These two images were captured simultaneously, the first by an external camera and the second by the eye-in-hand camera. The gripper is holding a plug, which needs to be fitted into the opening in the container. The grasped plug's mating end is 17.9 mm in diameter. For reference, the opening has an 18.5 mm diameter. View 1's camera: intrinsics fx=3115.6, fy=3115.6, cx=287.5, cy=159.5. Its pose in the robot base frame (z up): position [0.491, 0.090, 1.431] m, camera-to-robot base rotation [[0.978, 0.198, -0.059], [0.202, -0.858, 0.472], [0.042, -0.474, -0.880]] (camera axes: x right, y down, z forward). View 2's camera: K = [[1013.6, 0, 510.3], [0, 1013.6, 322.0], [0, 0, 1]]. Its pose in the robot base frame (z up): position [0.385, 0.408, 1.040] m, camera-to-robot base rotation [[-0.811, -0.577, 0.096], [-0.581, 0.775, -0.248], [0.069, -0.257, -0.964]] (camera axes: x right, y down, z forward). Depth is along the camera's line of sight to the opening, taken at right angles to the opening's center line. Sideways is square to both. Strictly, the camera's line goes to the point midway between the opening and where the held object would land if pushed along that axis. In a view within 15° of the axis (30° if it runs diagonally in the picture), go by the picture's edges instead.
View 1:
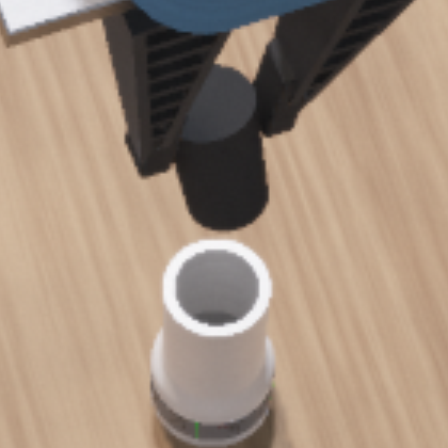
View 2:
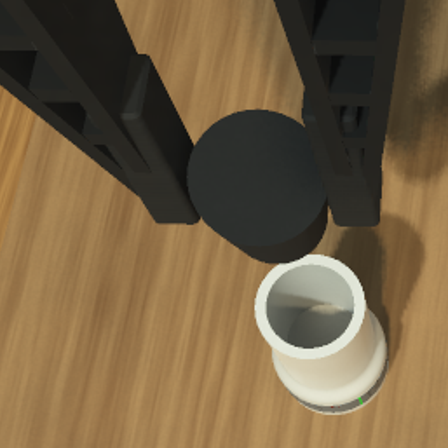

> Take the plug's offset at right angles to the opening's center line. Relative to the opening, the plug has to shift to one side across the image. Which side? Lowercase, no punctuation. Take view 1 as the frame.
left
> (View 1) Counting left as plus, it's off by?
-1.2 mm
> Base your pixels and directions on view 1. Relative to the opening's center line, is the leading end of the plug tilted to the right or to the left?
right
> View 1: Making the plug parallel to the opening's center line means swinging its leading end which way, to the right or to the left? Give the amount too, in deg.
left, 9.1°
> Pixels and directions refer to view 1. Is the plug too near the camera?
Yes
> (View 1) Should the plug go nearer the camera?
No
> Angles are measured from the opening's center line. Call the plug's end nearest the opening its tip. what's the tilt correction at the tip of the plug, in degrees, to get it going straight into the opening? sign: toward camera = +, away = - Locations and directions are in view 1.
-8.4°
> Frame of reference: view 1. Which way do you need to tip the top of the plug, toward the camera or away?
toward
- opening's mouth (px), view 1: (216, 287)
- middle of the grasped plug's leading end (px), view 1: (227, 197)
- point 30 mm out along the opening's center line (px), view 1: (220, 223)
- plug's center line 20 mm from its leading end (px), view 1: (214, 137)
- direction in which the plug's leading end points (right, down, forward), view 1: [0.11, 0.60, 0.79]
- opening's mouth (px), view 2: (310, 306)
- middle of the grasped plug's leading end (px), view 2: (277, 214)
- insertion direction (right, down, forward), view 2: [-0.07, 0.26, 0.96]
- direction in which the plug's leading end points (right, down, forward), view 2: [-0.15, 0.06, 0.99]
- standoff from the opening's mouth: 46.2 mm
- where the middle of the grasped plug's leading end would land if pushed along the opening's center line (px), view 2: (310, 293)
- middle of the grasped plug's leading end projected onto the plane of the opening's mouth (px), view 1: (222, 298)
